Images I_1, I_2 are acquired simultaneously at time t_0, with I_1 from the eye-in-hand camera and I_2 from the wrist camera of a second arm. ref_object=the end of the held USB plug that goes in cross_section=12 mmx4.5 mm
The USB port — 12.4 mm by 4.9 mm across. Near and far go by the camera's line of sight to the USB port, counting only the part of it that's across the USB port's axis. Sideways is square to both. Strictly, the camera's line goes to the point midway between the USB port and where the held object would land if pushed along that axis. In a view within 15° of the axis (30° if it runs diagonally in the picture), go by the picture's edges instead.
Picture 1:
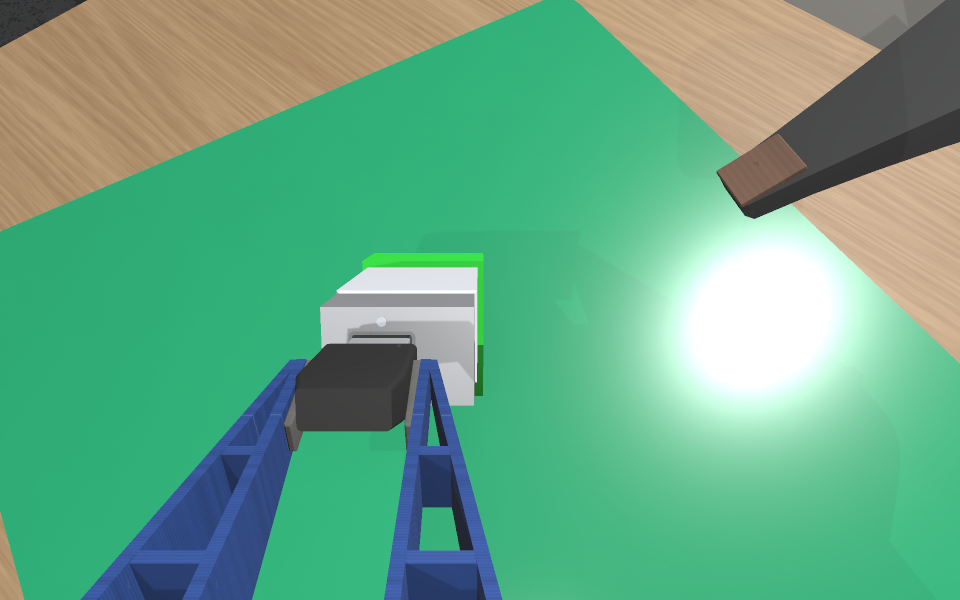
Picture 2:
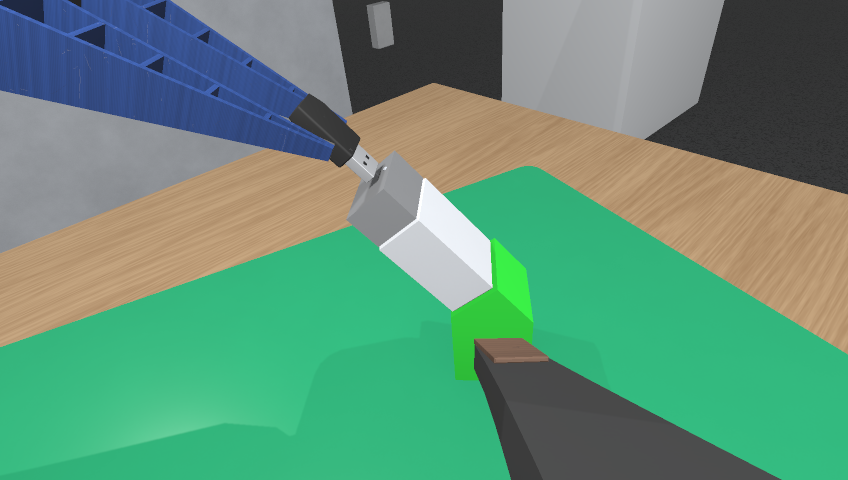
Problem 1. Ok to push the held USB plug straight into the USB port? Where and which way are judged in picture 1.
Yes. It's lined up and straight, so slide it straight in.
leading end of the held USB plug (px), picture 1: (380, 348)
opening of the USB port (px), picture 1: (382, 346)
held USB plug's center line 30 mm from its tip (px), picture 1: (353, 393)
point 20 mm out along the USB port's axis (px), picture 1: (366, 373)
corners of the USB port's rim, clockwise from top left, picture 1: (351, 334), (411, 334), (412, 357), (352, 357)
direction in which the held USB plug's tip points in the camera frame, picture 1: [0.00, -0.17, 0.99]
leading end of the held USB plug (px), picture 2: (372, 173)
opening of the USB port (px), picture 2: (376, 176)
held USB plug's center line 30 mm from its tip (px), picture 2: (315, 120)
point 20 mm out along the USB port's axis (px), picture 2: (339, 142)
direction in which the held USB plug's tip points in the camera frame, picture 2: [0.69, 0.61, 0.39]
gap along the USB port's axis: 2 mm
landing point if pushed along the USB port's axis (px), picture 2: (376, 176)
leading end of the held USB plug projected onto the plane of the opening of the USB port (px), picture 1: (382, 346)
